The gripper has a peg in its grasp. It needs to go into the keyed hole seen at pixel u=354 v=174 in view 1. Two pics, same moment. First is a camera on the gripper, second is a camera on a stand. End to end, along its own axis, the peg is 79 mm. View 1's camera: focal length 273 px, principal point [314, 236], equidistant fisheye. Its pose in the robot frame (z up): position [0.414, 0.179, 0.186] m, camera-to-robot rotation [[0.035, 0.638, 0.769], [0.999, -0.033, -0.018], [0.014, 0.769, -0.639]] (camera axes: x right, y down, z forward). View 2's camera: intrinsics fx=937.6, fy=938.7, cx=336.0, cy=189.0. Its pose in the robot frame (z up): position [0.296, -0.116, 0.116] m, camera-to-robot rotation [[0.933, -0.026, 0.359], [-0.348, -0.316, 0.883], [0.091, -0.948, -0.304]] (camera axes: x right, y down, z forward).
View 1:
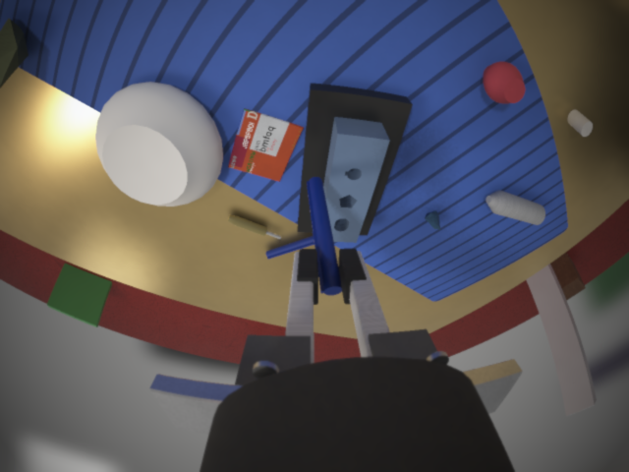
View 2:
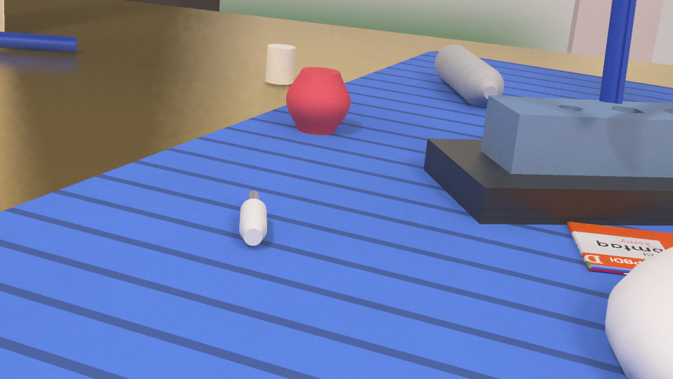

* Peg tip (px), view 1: [315, 182]
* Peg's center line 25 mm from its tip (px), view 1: [320, 209]
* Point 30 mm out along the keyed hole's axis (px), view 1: [360, 204]
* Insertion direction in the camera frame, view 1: [-0.01, -0.77, 0.64]
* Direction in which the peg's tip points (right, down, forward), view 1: [-0.10, -0.77, 0.63]
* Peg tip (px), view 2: [610, 101]
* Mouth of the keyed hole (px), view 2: [570, 107]
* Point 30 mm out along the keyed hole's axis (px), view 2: [583, 35]
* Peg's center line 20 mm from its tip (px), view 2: [617, 49]
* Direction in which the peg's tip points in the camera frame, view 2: [-0.07, 0.97, 0.22]
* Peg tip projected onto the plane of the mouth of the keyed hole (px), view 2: [606, 123]
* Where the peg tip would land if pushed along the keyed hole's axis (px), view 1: [315, 173]
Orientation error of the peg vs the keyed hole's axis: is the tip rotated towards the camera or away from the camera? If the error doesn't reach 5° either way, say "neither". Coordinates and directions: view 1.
neither
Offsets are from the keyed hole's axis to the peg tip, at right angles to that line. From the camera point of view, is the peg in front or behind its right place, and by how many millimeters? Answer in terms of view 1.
In front, 4.2 mm
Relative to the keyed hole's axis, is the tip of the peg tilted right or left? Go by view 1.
Left
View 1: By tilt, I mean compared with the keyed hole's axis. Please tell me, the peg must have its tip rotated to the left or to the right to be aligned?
To the right.
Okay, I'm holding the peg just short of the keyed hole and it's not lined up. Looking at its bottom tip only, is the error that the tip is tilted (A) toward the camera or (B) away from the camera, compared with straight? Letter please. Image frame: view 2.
A
